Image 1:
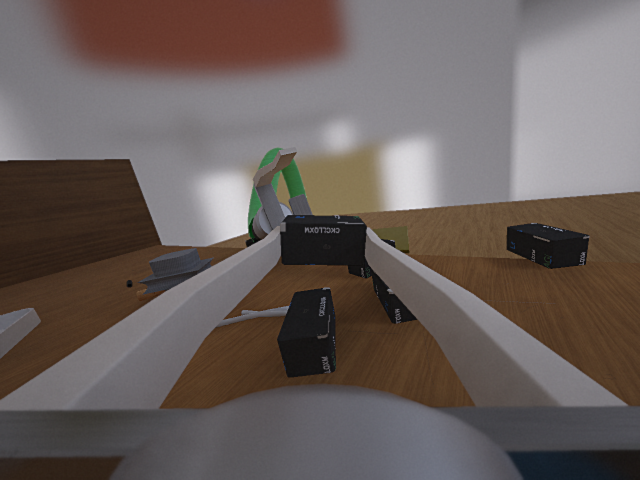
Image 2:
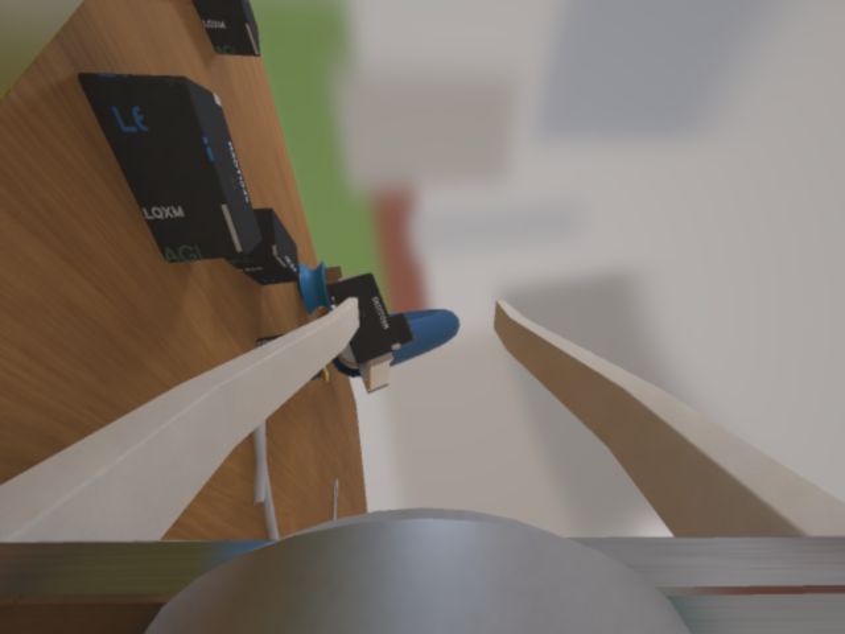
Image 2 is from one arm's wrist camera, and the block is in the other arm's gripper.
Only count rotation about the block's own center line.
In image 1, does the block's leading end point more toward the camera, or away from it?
Away
